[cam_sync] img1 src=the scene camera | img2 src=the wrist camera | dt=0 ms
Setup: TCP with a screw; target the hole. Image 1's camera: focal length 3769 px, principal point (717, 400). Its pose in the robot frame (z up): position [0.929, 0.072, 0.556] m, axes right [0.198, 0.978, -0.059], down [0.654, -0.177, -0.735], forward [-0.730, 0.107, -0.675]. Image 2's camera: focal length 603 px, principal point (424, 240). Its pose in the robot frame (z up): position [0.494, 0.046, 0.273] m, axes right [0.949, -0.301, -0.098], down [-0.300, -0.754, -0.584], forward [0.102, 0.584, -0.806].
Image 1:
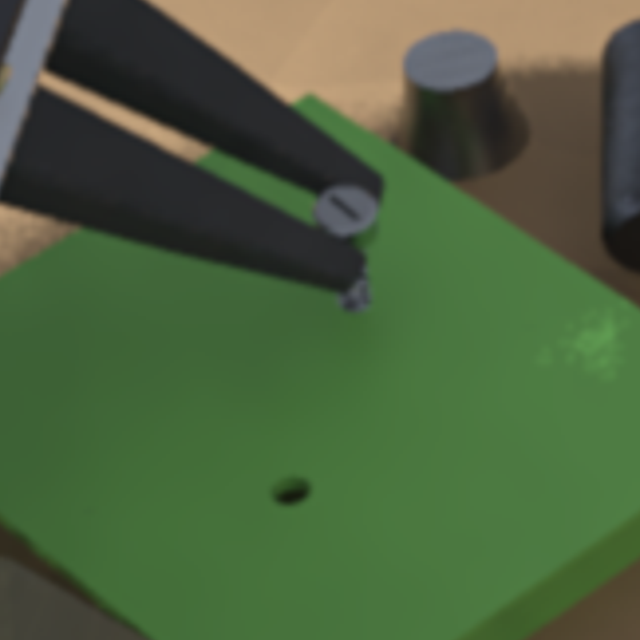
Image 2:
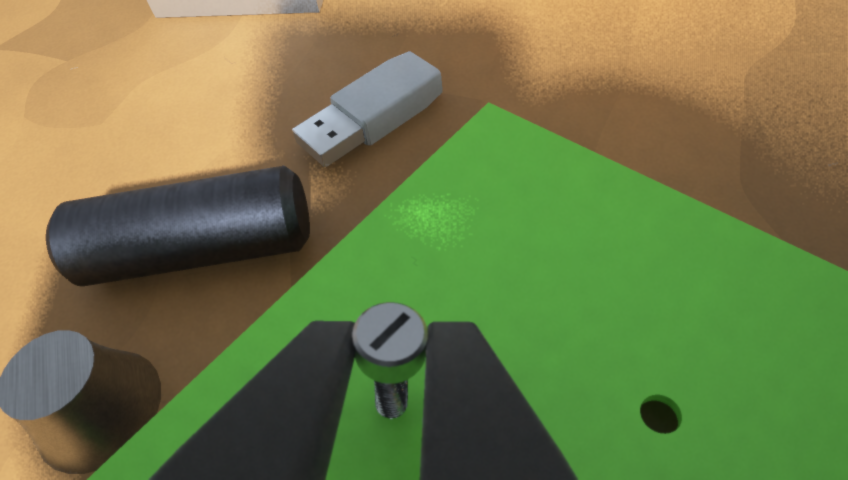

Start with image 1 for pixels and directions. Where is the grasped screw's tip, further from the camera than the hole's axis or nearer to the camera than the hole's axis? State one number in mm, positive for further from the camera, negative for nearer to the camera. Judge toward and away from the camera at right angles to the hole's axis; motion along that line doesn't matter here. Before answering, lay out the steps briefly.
Image 1: lower end at (354, 301), hole at (290, 490)
Image 2: lower end at (391, 404), hole at (660, 413)
Let g be the gap along the axis, d the offset away from image 1's camera, and s the offset to the right in image 1
s ≈ 14.1 mm
In image 1 it looks 26.4 mm out along the axis: 0.73 g + 0.68 d - 0.01 s = 26.4
In image 2 it looks -20.9 mm out along the axis: 0.41 g - 0.76 d + 0.5 s = -20.9
Solving: g = 1.4 mm, d = 37.5 mm
Answer: 37.5
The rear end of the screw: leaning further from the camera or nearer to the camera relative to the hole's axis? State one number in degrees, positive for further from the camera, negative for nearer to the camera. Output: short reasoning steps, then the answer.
Lower end at (354, 301)
20 mm back along its center line: (344, 213)
If it were straight, that would be at (338, 200)
The difference has a component of 12.5 px nearer to the camera
At about 4.26 px/mm, that's 12.5 / 4.26 = 2.9 mm
Its rear end leans asin(2.9 / 20) = 8° that way, so its lower end points further from the camera
Answer: -8
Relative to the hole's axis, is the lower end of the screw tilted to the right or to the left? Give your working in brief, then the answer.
Lower end at (354, 301)
20 mm back along its center line: (344, 213)
If it were straight, that would be at (338, 200)
The difference has a component of 4.2 px to the right
At about 6.8 px/mm, that's 4.2 / 6.8 = 0.6 mm
Its rear end leans asin(0.6 / 20) = 2° that way, so its lower end points to the left
Answer: Left
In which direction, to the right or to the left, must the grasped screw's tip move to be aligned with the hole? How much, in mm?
14.1 mm left
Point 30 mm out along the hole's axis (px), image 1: (261, 335)
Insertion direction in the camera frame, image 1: [0.06, 0.74, 0.68]
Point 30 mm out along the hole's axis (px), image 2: (722, 315)
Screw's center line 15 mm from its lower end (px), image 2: (390, 355)
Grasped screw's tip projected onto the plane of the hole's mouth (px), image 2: (392, 407)
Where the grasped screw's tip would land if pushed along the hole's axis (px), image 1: (356, 309)
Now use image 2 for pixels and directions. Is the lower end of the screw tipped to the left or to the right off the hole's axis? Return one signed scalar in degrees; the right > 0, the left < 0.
-7
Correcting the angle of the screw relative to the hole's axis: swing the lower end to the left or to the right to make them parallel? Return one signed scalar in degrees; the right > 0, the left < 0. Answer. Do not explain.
7
